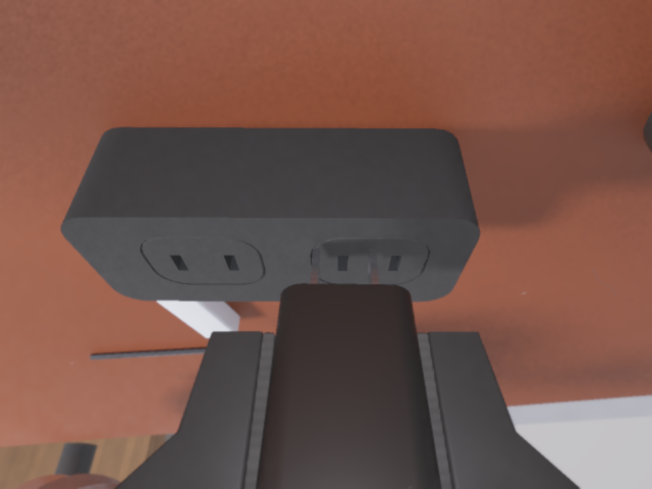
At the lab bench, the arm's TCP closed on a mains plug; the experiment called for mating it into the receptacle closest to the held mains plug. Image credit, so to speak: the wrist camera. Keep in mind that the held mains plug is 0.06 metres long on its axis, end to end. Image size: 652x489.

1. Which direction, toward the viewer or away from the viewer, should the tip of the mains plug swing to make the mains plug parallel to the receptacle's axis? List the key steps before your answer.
If it were straight, the mains plug would be seen about 58° from end-on
It's seen about 46° from end-on
Its tail end leans 58 - 46 = 12° toward the viewer, so its tip points away from the viewer
Answer: toward

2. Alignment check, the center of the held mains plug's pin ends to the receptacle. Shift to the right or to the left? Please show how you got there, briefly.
Tip at (344, 256), receptacle at (368, 263)
Gap along the axis ≈ 1.7 mm
Pushed straight in, it lands at (343, 250)
Its miss has a component of 24.4 px to the left
Scale that way ≈ 4.21 px/mm
Offset = 24.4 / 4.21 = 5.8 mm
Answer: right

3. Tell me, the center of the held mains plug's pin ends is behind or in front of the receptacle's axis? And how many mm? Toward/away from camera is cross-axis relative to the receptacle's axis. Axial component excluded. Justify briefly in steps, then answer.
Tip at (344, 256), receptacle at (368, 263)
Gap along the axis ≈ 1.7 mm
Pushed straight in, it lands at (343, 250)
Its miss has a component of 13.8 px toward the viewer
Scale that way ≈ 2.2 px/mm
Offset = 13.8 / 2.2 = 6.3 mm
Answer: in front, 6.3 mm

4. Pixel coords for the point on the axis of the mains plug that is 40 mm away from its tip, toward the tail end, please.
(346, 435)

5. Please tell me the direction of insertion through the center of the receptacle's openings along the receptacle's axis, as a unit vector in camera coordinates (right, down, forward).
[0.00, -0.83, 0.56]

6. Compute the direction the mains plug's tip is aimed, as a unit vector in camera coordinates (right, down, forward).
[0.01, -0.68, 0.73]

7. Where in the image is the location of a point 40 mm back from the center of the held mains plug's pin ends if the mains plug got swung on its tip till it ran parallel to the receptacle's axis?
(346, 450)

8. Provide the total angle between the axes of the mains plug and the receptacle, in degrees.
13°
